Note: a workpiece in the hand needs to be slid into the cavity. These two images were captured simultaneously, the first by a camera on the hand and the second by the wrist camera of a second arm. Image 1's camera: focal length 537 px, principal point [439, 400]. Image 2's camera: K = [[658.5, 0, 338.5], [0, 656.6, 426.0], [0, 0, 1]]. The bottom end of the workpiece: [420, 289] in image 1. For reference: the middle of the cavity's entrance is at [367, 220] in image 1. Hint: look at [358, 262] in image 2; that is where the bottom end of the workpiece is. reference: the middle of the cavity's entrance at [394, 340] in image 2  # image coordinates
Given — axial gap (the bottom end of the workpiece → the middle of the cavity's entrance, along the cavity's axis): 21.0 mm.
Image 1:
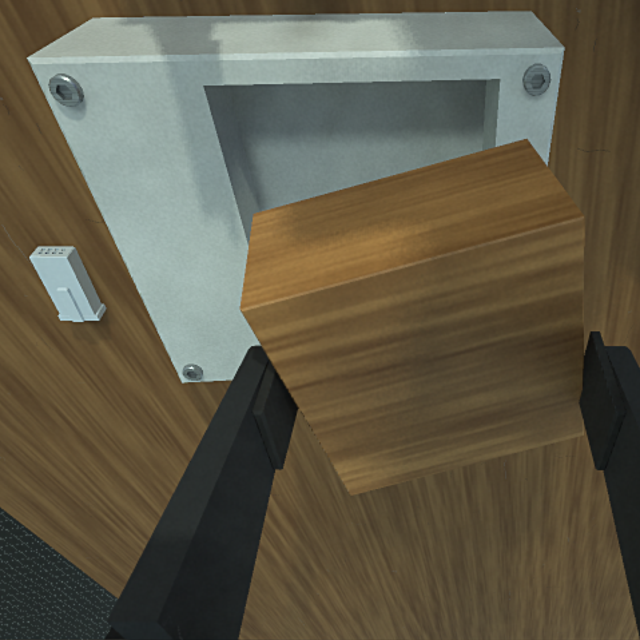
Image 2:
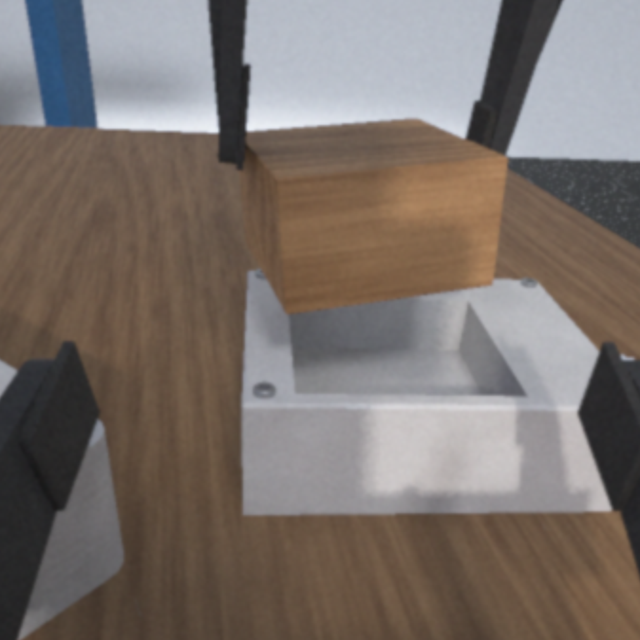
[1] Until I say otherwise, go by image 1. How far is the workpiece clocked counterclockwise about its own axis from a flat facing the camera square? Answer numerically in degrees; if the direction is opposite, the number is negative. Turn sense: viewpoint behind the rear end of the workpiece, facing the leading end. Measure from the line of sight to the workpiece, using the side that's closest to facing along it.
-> 1
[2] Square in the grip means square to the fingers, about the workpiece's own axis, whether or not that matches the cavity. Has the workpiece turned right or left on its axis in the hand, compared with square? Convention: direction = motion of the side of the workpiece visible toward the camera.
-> Left
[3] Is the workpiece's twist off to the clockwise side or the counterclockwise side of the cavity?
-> counterclockwise
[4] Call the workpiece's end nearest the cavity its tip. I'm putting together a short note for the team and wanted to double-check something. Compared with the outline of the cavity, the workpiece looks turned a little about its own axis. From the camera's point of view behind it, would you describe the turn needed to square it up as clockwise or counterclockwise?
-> Clockwise
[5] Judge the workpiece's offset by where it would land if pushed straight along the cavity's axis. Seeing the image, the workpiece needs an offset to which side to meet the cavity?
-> The left
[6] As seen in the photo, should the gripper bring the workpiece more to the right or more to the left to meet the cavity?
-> It should bring it more to the left.
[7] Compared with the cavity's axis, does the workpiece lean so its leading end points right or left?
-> Left
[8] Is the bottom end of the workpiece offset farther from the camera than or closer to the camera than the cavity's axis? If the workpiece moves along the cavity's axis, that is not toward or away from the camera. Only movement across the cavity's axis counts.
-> Farther
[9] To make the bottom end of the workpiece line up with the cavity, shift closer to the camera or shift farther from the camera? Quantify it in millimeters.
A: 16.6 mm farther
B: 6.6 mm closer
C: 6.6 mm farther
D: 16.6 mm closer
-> B
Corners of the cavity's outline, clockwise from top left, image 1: [203, 85], [500, 78], [483, 314], [270, 324]
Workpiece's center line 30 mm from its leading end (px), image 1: [442, 377]
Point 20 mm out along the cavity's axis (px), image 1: [366, 263]
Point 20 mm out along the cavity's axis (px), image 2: [403, 276]
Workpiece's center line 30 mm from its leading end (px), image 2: [358, 152]
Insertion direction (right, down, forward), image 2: [-0.07, 0.82, 0.56]
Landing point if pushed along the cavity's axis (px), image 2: [352, 329]
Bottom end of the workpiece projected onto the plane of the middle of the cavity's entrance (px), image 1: [415, 243]
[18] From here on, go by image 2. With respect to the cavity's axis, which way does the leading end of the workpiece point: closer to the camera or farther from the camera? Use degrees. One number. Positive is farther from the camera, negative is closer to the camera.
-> 1
